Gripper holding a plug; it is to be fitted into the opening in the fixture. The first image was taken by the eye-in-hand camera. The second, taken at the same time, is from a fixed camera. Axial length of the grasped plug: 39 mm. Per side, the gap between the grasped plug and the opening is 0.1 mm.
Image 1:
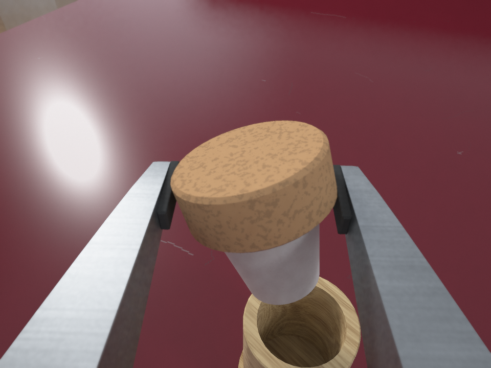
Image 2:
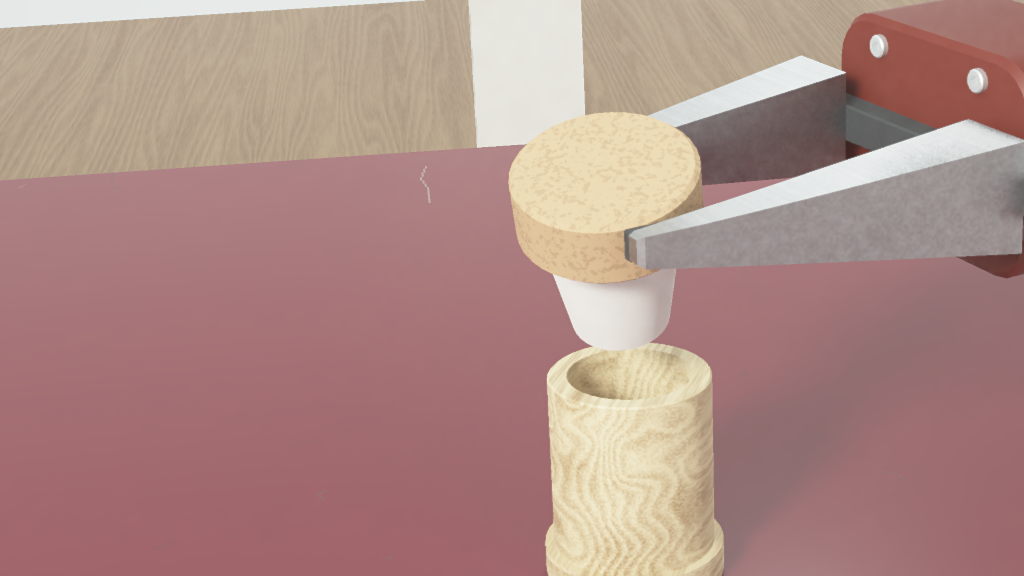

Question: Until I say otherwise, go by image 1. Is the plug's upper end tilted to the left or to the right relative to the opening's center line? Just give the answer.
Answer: left

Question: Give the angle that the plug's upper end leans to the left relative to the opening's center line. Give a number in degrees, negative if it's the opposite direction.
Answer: 18

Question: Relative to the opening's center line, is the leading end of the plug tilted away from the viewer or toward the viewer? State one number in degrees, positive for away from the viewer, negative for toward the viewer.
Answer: -9

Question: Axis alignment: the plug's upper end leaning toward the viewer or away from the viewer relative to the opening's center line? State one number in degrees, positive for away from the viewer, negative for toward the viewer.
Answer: 9

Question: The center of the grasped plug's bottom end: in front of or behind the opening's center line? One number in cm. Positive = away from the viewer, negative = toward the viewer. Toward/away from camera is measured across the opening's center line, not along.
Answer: 0.34
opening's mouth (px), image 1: (301, 321)
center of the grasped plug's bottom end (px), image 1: (283, 276)
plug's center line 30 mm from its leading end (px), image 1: (256, 187)
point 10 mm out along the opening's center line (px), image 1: (304, 304)
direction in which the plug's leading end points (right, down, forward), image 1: [0.26, 0.84, 0.48]
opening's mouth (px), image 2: (629, 373)
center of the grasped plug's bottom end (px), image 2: (621, 317)
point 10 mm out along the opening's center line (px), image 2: (627, 330)
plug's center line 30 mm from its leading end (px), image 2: (608, 204)
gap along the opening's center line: 1.63 cm
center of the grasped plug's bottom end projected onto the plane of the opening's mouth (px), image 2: (623, 388)
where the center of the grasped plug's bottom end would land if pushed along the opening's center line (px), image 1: (279, 305)
